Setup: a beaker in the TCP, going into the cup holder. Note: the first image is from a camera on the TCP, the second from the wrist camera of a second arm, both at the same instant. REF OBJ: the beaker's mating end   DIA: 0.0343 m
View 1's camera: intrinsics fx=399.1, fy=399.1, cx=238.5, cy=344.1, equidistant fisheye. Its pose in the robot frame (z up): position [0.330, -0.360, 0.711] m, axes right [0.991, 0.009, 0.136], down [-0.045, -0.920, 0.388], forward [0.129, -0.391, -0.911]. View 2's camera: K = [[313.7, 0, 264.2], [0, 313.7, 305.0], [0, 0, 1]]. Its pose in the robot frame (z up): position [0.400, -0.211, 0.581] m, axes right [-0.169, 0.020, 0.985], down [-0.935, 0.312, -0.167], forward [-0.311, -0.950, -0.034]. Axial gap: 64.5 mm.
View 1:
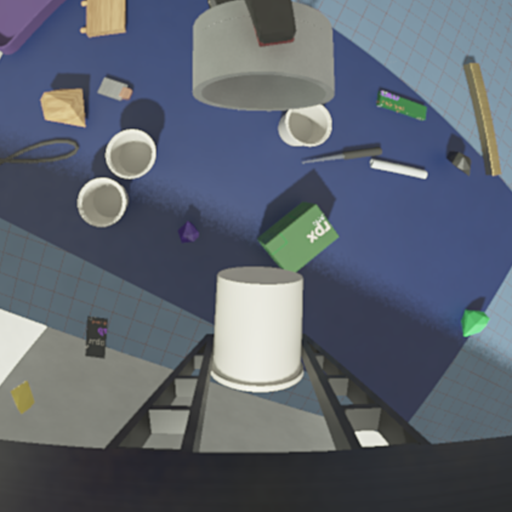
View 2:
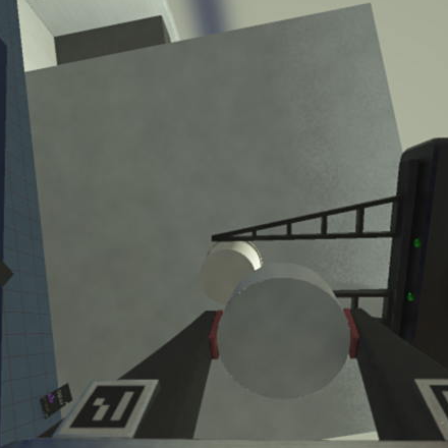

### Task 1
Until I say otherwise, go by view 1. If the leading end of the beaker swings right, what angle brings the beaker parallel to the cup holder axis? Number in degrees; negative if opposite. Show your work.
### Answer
Leading end at (260, 275)
30 mm back along its center line: (257, 343)
If it were straight, that would be at (259, 344)
The difference has a component of 1.8 px left
At about 2.34 px/mm, that's 1.8 / 2.34 = 0.8 mm
Its back end leans asin(0.8 / 30) = 2° that way, so its leading end points right
=> -2
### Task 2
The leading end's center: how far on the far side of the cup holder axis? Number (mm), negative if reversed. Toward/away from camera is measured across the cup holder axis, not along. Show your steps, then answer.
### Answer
View 1: leading end at (260, 275), cup holder at (263, 94)
View 2: leading end at (227, 277), cup holder at (282, 316)
Let g be the gap along the axis, d the offset away from view 1's camera, and s the offset to the right in view 1
s ≈ -0.9 mm
In view 1 it looks 71.2 mm out along the axis: 0.96 g + 0.29 d = 71.2
In view 2 it looks -32.6 mm across the axis (right is positive): -1.0 d + 0.06 s = -32.6
Solving: g = 64.3 mm, d = 32.5 mm
=> 32.5
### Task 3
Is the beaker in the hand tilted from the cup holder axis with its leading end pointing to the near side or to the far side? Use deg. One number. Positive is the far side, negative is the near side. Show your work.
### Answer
If it were straight, the beaker would be seen about 99° from end-on
It's seen about 102° from end-on
Its back end leans 102 - 99 = 3° to the far side, so its leading end points to the near side
=> -3
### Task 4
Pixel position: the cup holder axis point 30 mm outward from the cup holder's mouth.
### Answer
(263, 184)
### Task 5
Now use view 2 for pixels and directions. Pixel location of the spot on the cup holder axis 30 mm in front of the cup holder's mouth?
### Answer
(282, 295)
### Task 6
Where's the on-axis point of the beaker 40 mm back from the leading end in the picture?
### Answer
(233, 265)
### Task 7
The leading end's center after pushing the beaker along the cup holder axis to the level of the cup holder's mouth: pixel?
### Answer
(202, 315)
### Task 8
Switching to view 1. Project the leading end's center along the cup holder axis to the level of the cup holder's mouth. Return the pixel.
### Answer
(261, 117)
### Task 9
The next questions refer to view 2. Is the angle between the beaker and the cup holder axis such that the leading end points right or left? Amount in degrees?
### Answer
Right, 2°
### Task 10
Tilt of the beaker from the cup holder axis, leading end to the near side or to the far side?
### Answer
Near side
